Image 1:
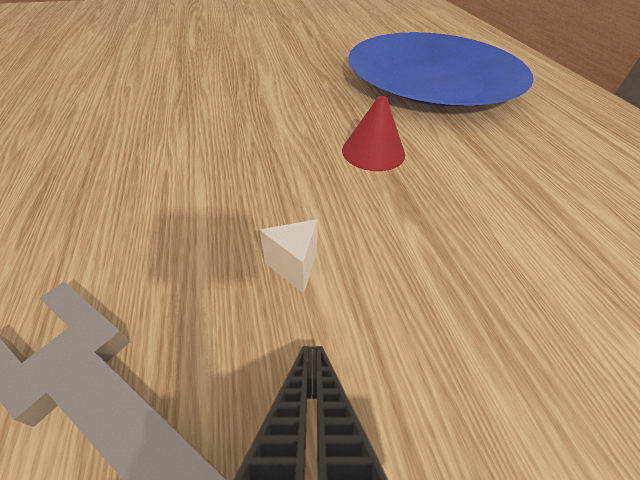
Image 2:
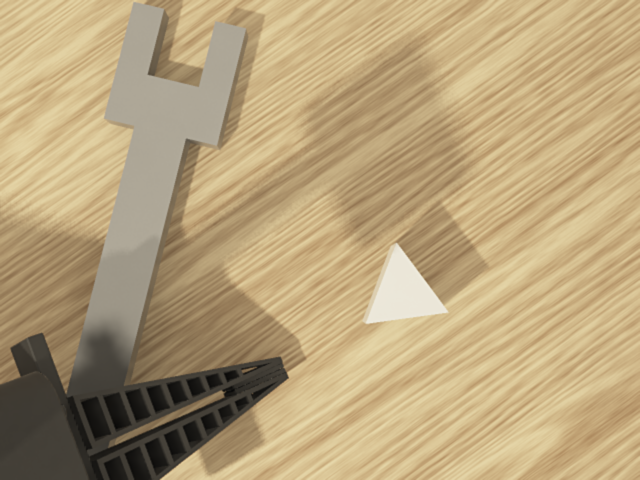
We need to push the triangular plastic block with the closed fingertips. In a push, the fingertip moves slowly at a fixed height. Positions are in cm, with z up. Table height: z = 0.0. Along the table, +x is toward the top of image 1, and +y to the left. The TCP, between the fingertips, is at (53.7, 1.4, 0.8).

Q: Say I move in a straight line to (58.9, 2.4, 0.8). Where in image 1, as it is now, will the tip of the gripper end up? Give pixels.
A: (295, 265)

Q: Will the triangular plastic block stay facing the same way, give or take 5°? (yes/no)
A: no
